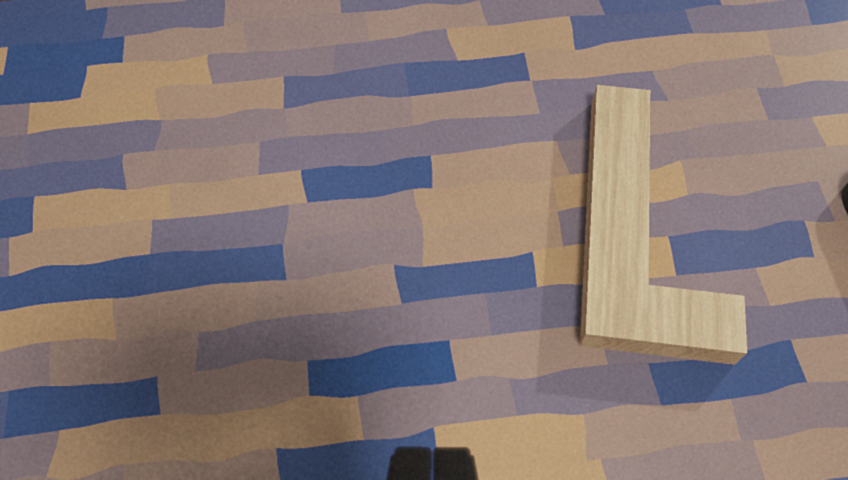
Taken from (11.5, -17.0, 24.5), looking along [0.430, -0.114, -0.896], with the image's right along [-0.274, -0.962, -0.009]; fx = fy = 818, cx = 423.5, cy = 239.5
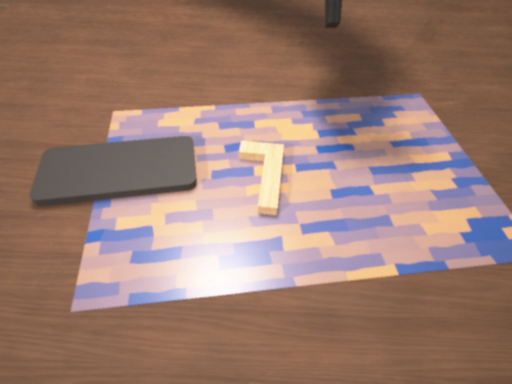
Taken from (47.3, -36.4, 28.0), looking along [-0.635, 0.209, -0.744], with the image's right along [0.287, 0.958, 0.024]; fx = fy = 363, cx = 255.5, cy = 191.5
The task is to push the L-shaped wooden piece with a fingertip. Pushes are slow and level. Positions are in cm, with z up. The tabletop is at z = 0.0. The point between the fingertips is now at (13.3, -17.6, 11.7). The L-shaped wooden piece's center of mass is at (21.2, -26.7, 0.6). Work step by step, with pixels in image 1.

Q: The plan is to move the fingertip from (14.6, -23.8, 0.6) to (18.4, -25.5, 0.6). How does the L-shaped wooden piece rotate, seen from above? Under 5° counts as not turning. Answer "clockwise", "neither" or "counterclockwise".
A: Center of mass: (633, 236)
Path: (631, 459) to (633, 322)
The line of the push goes through the center of mass.
That leaves almost no lever to turn it.
Answer: neither
